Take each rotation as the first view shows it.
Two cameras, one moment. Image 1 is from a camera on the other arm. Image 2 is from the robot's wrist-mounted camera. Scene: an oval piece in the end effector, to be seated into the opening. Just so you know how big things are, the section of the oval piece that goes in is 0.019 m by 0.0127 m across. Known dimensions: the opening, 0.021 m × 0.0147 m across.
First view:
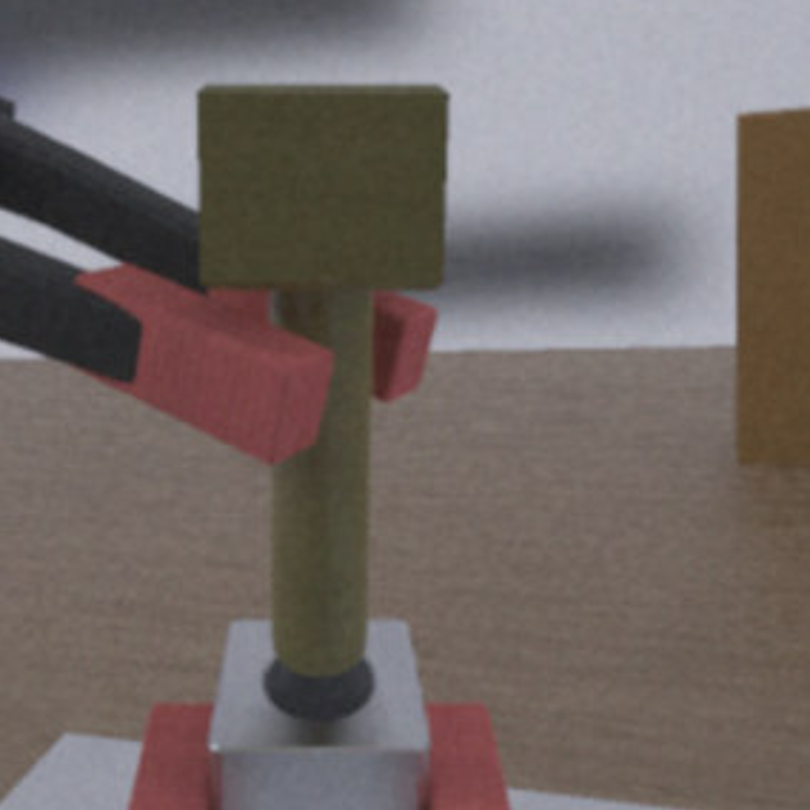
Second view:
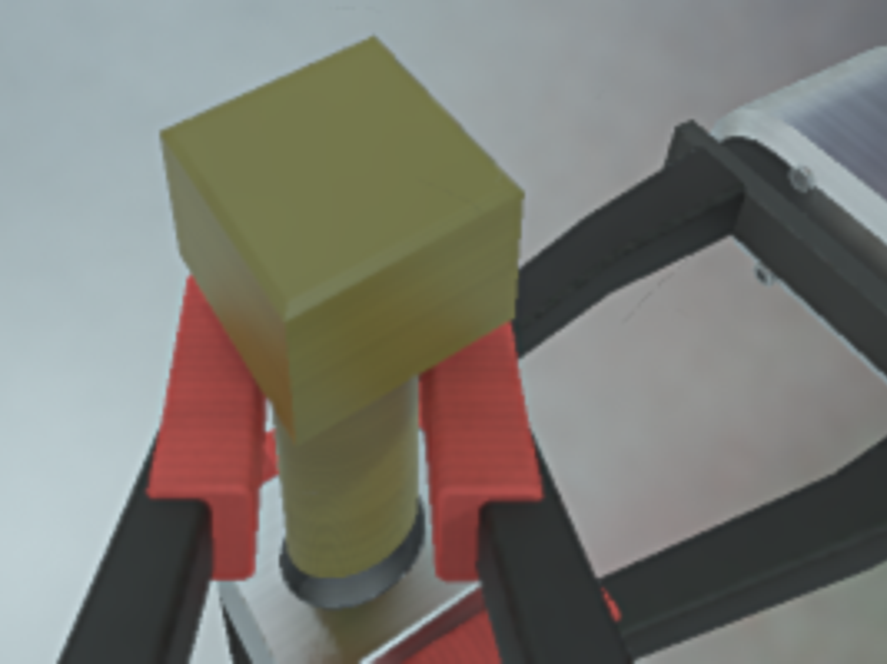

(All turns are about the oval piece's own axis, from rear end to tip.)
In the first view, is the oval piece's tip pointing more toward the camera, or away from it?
away
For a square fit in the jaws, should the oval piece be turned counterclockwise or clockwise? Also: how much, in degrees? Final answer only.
32° clockwise
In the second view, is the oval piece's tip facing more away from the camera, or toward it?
away
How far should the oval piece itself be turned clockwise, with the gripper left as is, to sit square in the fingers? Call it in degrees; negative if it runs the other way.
32
